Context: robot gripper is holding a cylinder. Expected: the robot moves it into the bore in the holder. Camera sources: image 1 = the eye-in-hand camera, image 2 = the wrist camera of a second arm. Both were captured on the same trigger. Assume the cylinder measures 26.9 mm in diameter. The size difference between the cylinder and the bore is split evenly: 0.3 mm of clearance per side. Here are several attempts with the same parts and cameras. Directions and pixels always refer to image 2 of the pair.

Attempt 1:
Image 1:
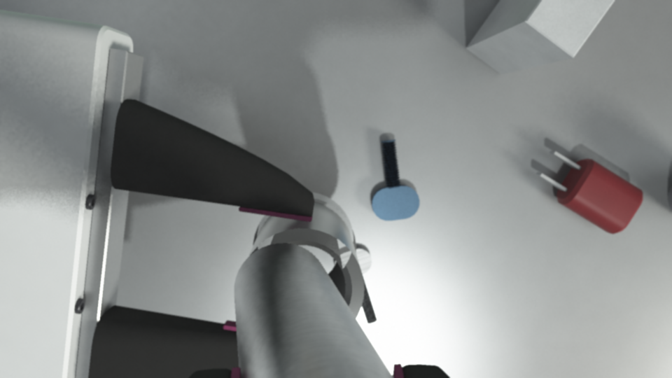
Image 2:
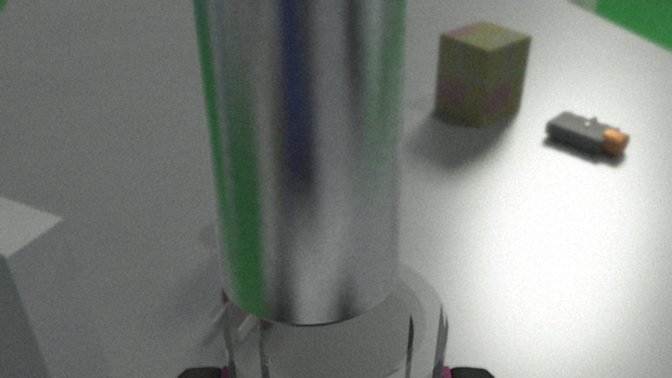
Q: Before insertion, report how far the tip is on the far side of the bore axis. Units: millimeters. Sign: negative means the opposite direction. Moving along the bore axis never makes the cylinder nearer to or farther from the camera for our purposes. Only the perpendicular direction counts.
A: -6.4

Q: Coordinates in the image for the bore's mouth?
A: (335,316)

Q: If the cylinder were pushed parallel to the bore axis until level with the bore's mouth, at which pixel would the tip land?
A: (312,344)

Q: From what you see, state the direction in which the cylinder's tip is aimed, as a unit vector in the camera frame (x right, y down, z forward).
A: [0.01, 0.91, 0.42]

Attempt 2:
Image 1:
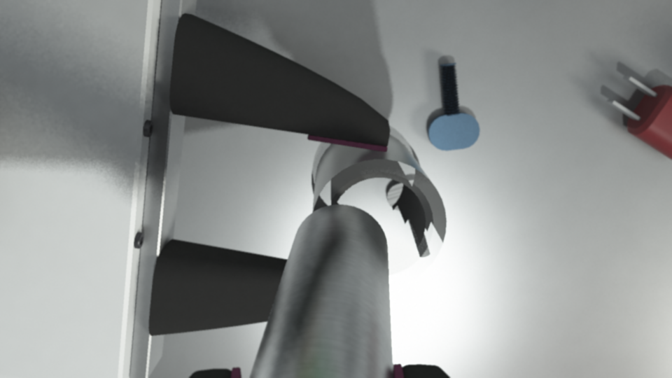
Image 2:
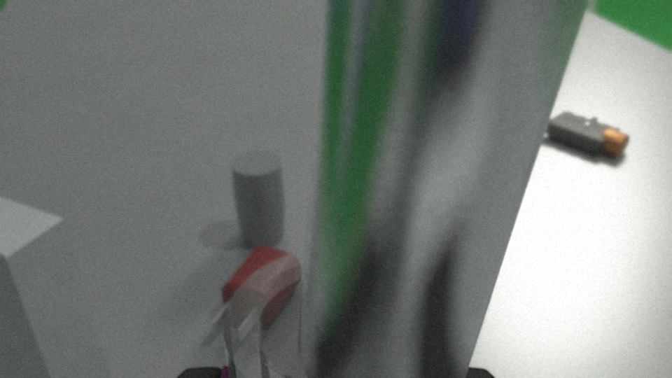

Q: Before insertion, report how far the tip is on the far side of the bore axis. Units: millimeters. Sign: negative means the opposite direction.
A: -9.7

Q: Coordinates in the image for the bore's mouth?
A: (335,316)

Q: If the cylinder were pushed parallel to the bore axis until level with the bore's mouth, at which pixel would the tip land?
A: (380,360)

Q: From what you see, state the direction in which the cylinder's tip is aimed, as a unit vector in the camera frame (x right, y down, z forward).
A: [-0.09, 0.80, 0.59]

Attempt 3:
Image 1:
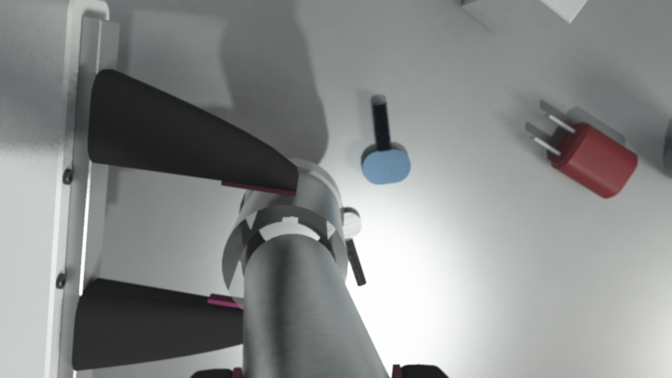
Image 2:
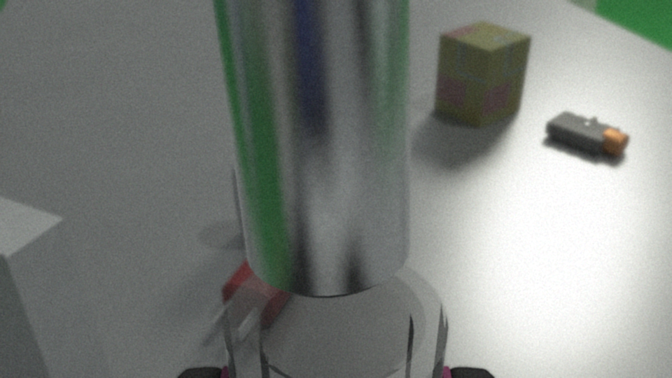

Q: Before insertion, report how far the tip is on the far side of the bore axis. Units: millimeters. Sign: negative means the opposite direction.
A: 2.0

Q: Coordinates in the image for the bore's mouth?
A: (335,316)

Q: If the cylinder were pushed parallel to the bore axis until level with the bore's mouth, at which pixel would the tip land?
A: (329,308)

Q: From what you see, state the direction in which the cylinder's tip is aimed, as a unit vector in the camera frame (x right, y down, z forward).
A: [0.05, 0.89, 0.46]

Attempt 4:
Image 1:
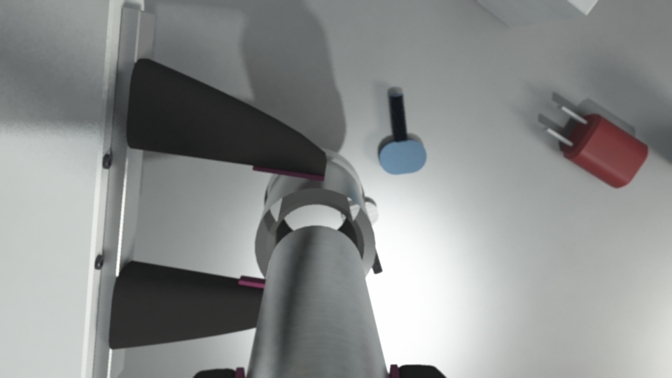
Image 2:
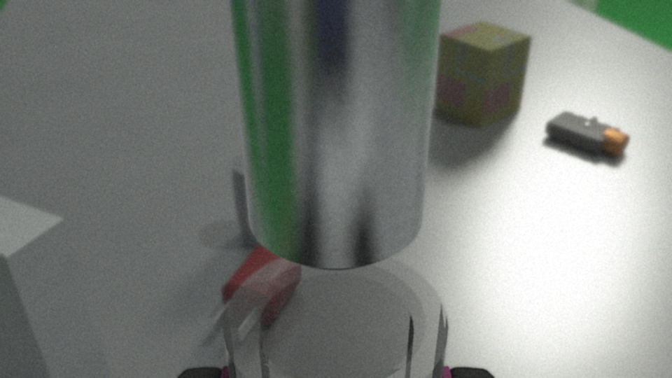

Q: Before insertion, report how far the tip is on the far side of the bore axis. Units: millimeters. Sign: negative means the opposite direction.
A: 0.0

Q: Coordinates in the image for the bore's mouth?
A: (335,316)

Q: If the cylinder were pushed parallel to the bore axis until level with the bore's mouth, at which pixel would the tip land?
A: (335,316)

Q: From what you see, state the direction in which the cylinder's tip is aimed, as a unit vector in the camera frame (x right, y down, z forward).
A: [0.00, 0.84, 0.54]
